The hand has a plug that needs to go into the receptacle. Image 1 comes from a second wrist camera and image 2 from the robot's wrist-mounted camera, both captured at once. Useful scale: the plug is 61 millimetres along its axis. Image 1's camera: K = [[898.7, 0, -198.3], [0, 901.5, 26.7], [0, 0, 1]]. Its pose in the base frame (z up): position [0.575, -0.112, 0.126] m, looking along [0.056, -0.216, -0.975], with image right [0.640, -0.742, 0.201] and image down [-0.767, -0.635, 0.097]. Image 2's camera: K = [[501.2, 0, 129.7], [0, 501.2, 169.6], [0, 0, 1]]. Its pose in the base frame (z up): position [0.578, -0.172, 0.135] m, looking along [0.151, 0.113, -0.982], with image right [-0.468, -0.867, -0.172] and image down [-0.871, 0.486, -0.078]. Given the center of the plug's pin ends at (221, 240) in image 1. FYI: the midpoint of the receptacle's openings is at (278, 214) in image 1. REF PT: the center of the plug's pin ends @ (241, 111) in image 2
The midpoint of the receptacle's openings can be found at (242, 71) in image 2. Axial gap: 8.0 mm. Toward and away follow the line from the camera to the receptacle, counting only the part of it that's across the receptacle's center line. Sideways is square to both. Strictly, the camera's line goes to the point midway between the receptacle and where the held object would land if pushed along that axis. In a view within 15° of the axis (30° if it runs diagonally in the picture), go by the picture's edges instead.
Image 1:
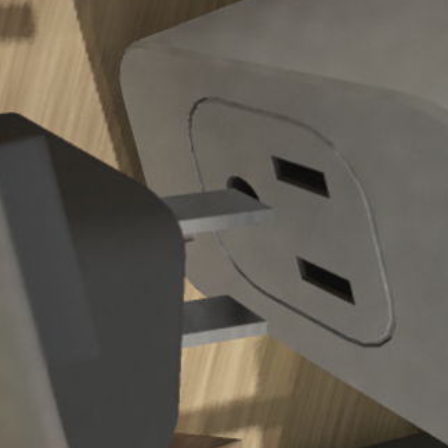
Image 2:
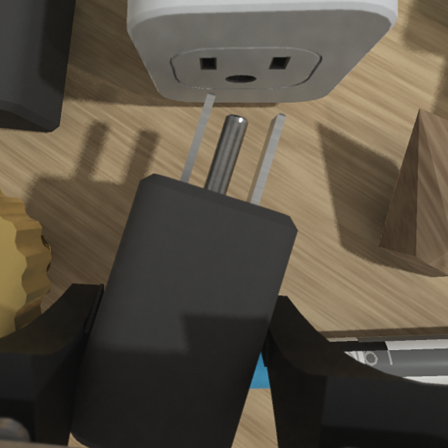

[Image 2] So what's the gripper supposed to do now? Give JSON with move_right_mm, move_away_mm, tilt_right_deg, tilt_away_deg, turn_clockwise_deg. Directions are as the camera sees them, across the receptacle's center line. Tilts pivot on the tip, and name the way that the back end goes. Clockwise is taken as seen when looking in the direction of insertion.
{"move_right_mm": -0.1, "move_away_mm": 0.1, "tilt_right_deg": 15, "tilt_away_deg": 2, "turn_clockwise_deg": -4}
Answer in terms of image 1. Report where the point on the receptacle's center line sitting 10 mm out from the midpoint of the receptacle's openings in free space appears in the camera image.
(205, 246)
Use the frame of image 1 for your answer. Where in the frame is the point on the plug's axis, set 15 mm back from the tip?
(103, 257)
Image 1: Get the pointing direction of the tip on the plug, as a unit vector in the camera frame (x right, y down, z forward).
[0.97, -0.07, 0.21]
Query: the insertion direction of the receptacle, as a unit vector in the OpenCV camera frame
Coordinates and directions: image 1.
[0.93, -0.33, 0.16]
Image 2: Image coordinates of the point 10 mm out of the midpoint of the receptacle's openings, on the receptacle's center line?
(240, 122)
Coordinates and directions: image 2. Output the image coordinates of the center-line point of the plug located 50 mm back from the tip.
(162, 363)
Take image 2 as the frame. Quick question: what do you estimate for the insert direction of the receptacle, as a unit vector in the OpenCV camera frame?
[0.04, -1.00, 0.07]
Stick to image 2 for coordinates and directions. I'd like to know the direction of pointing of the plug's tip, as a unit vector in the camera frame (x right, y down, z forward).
[0.31, -0.95, 0.04]
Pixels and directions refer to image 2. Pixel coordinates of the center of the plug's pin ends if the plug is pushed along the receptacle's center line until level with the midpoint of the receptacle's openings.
(242, 71)
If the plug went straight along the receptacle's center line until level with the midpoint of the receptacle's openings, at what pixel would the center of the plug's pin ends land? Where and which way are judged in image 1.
(279, 215)
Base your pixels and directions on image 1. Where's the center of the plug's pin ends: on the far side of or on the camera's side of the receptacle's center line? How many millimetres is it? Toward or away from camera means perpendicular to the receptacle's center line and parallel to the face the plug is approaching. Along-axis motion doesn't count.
Camera's side, 0.1 mm
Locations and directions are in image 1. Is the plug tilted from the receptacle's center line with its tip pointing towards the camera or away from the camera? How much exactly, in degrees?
Away, 9°
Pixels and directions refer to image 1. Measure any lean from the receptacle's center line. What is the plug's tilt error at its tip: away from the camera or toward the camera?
The tip is off by 9° away from the camera.
